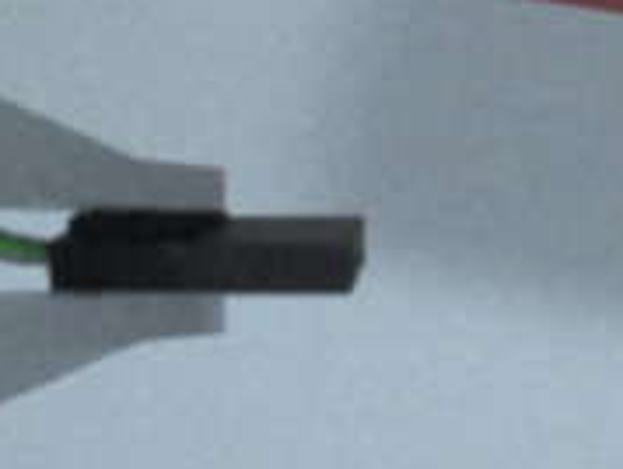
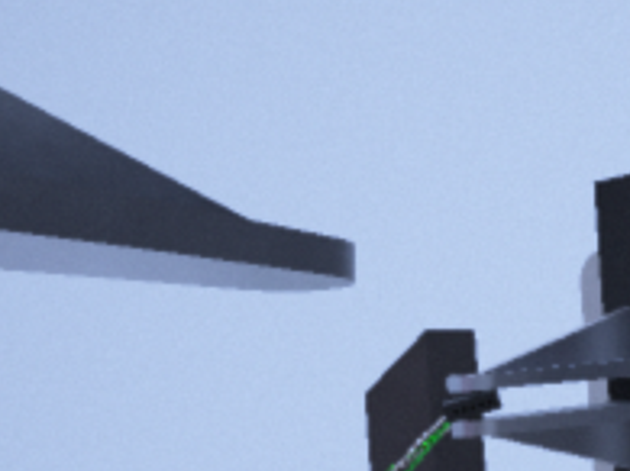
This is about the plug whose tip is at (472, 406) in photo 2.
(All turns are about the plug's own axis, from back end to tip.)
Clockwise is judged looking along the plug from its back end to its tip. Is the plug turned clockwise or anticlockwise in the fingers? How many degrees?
clockwise, 12 deg

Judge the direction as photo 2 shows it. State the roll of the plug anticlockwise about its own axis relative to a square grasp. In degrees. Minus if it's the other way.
+12

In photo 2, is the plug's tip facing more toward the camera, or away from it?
toward
